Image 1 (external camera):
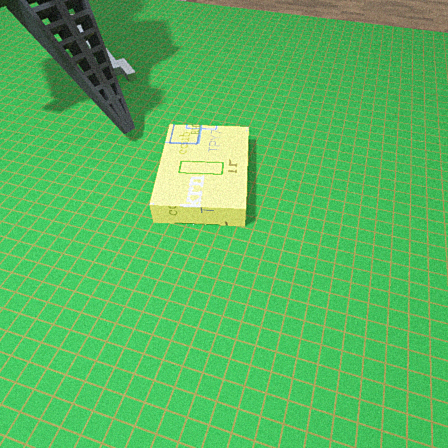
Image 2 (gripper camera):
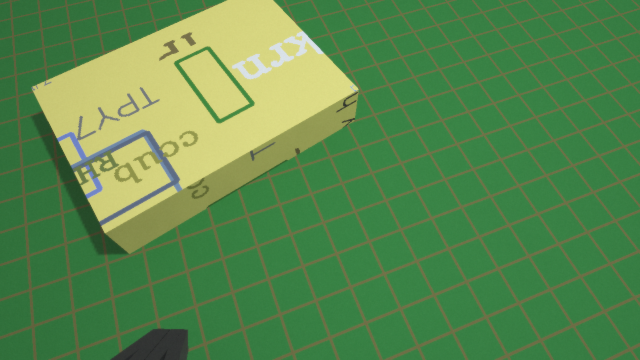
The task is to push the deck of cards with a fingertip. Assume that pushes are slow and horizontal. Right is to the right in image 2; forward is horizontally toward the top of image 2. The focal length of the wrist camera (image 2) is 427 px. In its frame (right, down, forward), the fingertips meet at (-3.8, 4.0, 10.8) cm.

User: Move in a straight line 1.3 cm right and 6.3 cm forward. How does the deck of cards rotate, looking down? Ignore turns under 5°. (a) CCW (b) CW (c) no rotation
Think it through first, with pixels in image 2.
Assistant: The push goes from (170, 339) to (245, 133).
In image 2, it goes mostly up.
The center of mass is at (201, 105). Projected to the push's height, it's at (200, 101).
The push's line passes right of the center of mass.
Pushing up, right of the center of mass, turns it counterclockwise.
Answer: a
